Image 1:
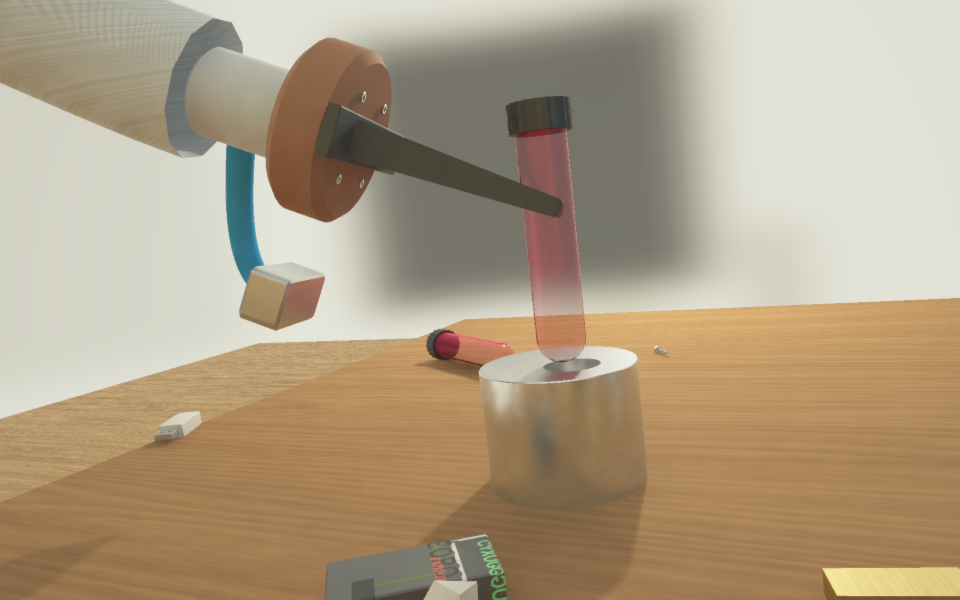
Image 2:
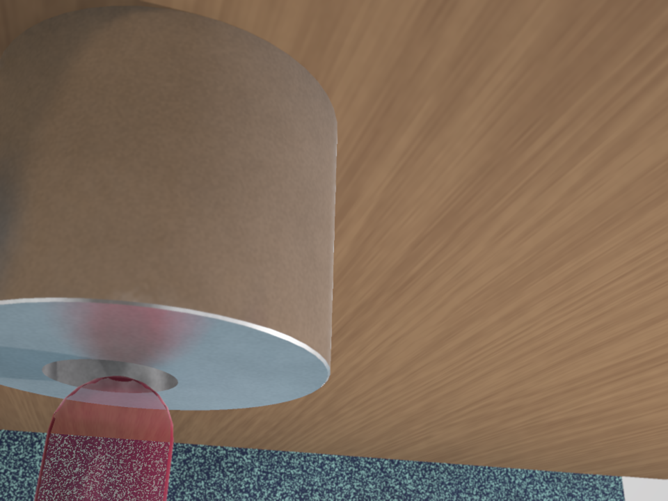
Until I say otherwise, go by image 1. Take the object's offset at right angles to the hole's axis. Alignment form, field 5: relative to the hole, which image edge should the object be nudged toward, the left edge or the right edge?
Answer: Right edge

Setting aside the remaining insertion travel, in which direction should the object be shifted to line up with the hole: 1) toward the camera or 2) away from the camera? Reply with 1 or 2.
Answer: 1

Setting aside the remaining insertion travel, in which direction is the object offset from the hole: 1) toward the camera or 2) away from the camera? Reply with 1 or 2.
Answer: 2
